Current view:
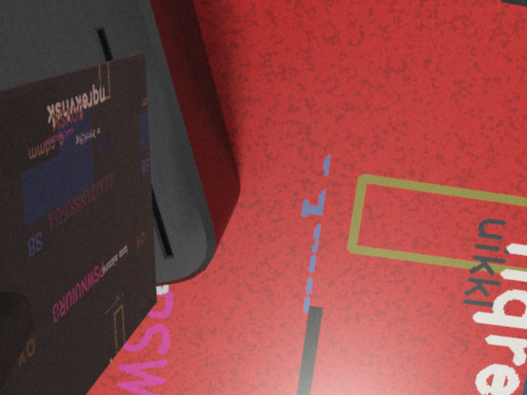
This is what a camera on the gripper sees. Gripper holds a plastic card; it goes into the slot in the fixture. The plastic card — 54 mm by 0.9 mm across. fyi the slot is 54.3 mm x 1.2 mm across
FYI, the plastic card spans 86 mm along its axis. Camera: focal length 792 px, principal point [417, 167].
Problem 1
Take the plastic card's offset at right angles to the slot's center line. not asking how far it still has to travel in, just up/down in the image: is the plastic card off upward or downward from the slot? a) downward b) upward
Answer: a

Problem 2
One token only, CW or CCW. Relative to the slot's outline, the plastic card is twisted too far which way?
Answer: CW

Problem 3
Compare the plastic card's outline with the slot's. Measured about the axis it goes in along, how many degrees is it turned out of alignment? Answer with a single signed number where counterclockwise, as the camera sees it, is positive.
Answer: -11 degrees

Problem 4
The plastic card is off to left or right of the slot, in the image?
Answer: Right

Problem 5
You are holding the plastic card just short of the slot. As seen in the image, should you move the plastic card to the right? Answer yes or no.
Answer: No

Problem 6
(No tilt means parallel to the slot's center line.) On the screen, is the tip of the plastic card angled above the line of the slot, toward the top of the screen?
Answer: No
